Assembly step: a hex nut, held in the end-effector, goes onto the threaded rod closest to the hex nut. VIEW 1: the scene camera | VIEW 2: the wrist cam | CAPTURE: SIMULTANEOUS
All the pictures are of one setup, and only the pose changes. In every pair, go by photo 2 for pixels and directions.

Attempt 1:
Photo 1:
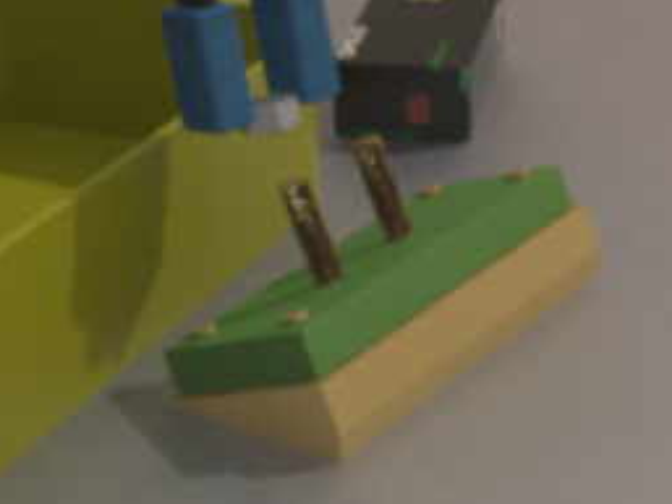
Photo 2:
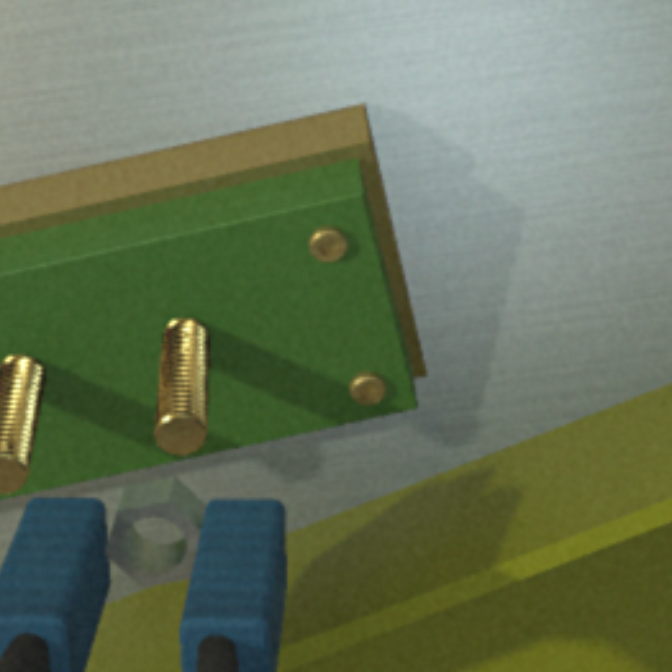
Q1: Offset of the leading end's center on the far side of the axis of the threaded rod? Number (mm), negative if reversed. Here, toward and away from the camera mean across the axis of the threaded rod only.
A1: +4
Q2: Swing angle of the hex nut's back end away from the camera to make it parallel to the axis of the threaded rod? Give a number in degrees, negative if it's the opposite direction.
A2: +8

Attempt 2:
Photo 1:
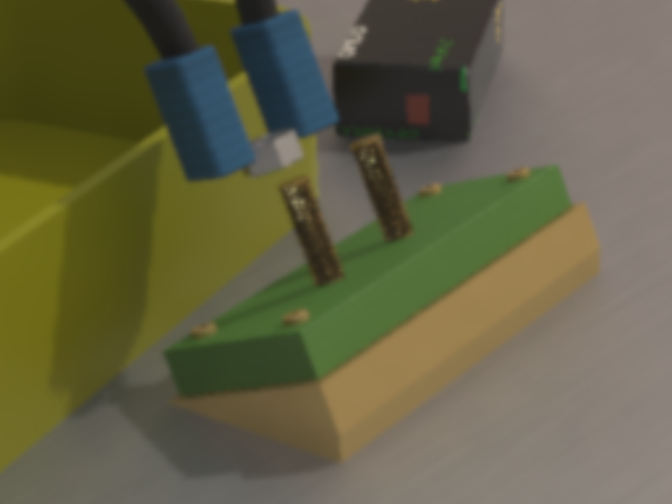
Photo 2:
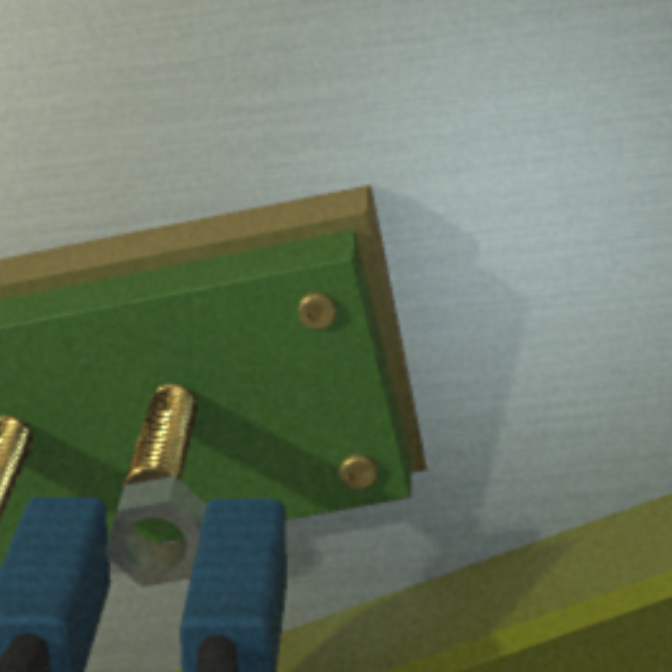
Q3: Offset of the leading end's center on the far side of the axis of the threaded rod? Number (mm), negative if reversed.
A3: +1
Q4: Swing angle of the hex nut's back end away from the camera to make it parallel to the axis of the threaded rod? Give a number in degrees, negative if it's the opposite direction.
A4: 0

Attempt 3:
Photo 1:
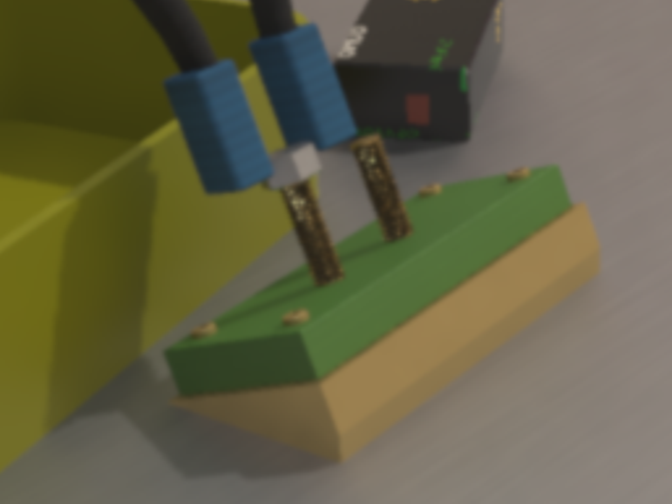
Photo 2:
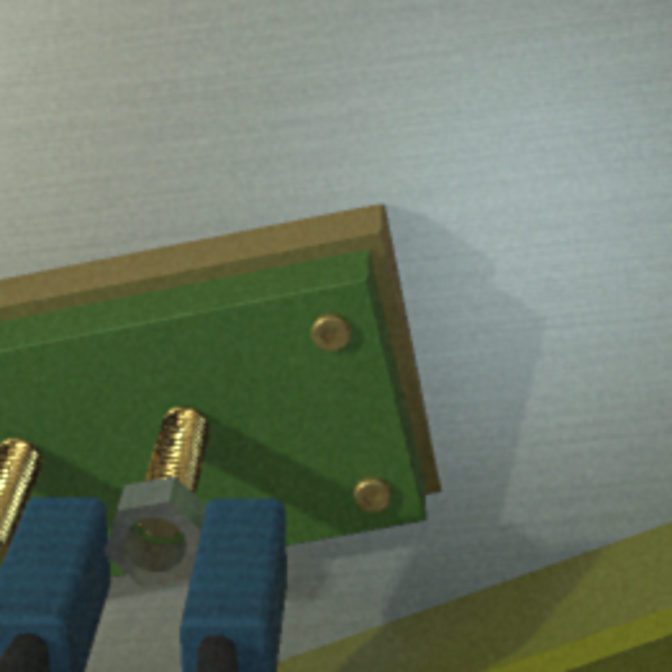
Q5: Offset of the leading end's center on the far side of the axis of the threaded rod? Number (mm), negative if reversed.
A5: 0
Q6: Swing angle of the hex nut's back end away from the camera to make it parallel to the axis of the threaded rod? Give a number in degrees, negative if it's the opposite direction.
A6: 0

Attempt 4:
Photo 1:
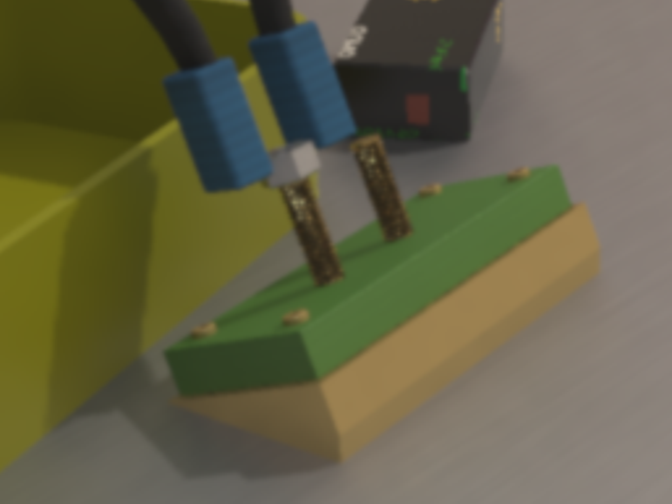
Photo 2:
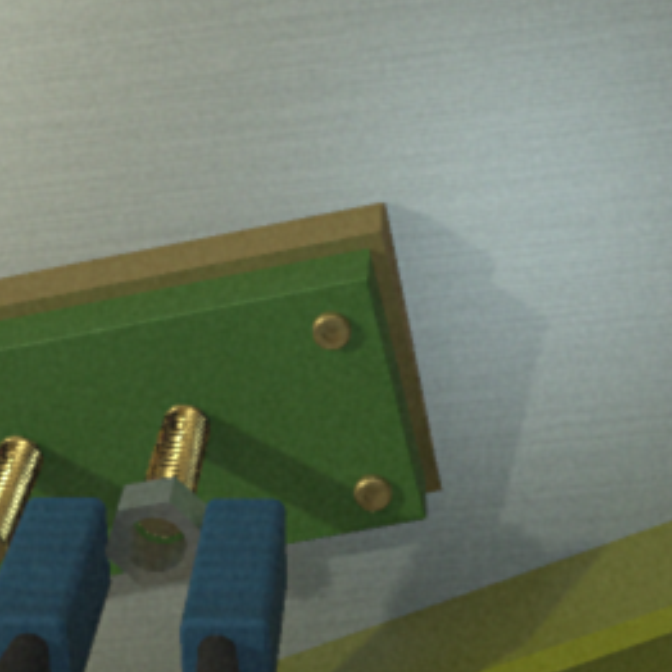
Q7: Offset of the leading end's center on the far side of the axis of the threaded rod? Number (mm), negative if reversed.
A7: 0
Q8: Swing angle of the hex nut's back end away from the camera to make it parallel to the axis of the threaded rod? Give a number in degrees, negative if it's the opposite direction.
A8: 0
